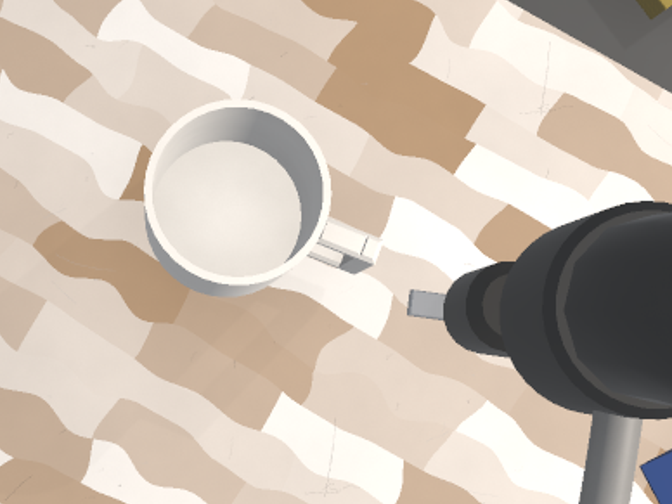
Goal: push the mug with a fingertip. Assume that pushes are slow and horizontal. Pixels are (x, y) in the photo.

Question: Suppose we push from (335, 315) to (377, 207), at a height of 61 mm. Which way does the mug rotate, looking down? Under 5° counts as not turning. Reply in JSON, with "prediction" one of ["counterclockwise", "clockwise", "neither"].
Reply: {"prediction": "counterclockwise"}
